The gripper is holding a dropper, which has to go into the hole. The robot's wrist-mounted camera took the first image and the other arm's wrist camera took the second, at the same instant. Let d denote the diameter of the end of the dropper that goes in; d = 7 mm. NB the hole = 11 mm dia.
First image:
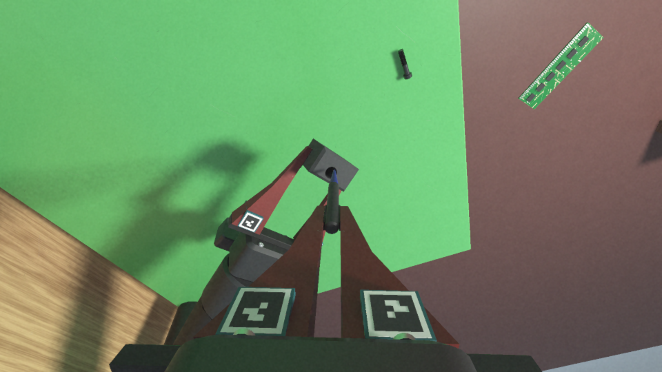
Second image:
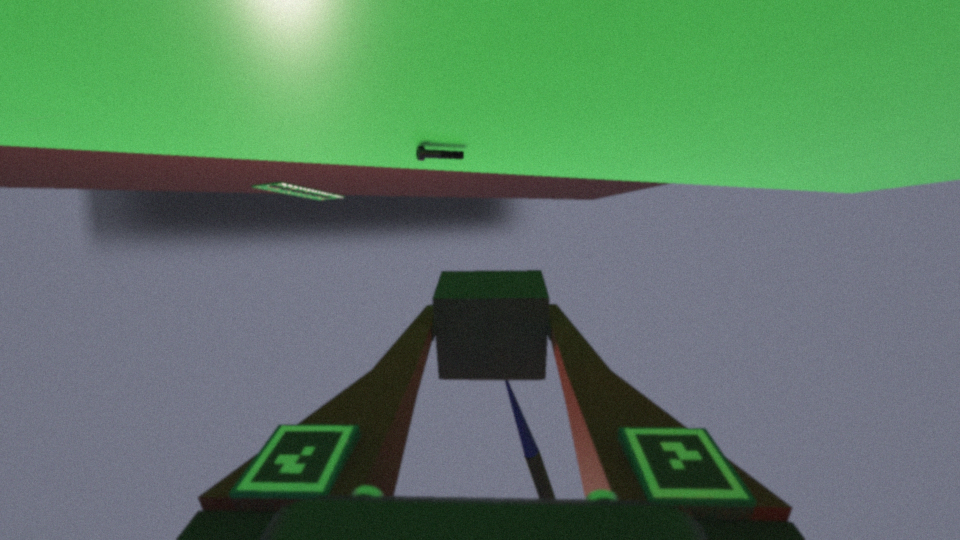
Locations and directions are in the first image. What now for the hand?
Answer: Tilt the dropper's rear end 21 deg to the right, pivoting on its leading end. Move the dropper 4.9 mm toward the bottom of the picture. Then push it straight in.
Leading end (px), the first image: (334, 170)
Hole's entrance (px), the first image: (331, 172)
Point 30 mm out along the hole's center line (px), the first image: (344, 185)
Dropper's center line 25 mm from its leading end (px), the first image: (333, 180)
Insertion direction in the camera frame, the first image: [-0.33, -0.36, 0.87]
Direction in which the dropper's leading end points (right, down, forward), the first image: [0.03, -0.36, 0.93]
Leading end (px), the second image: (506, 380)
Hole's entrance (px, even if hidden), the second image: (498, 369)
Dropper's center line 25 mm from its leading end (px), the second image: (523, 430)
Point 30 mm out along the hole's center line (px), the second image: (499, 425)
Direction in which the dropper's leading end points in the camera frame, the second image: [-0.32, -0.93, -0.16]
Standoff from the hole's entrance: 8.5 mm
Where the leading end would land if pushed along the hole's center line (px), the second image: (506, 363)
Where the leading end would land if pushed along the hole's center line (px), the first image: (330, 167)
